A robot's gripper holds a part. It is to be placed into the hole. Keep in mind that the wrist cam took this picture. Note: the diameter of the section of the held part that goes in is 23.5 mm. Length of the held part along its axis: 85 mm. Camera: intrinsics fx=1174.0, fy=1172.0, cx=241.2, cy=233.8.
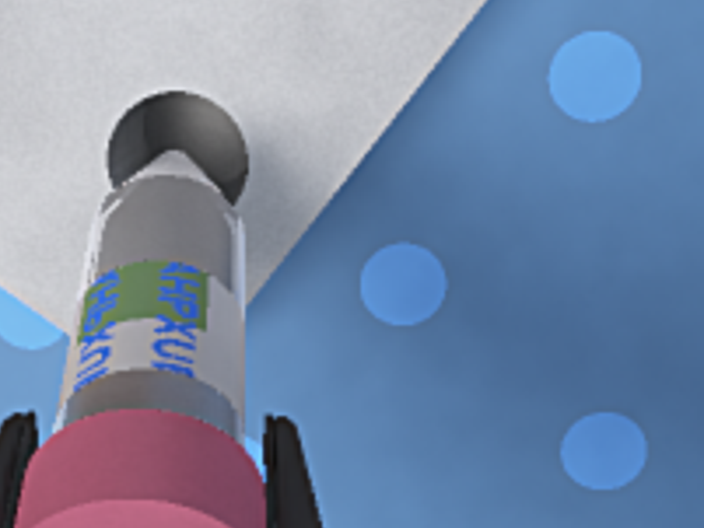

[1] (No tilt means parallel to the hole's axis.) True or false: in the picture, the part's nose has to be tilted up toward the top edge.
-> False
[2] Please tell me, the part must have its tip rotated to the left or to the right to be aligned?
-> To the right.
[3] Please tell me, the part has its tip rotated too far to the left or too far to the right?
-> Too far to the left.
